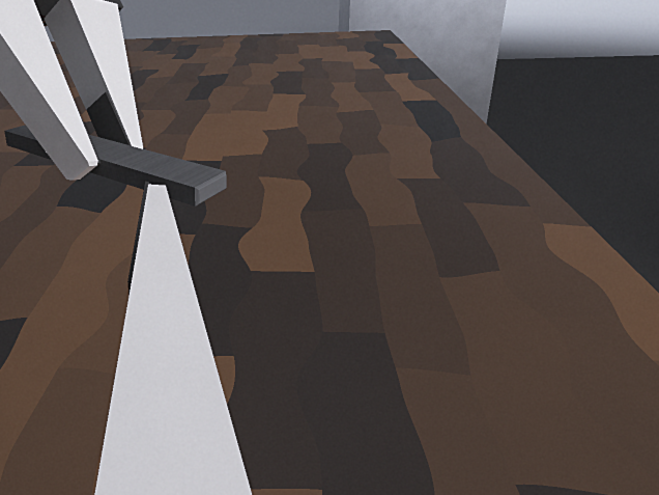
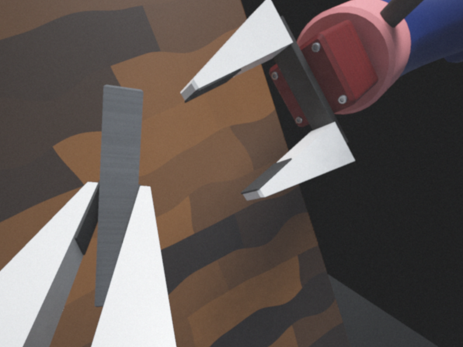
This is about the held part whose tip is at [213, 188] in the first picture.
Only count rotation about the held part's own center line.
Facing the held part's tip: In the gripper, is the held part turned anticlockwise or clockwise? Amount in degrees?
13° anticlockwise

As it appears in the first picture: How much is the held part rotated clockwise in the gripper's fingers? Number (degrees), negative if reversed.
-13

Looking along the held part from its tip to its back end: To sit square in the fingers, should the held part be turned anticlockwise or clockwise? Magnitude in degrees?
13° clockwise

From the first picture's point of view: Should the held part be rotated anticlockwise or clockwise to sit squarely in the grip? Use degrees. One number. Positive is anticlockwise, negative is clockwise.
-13
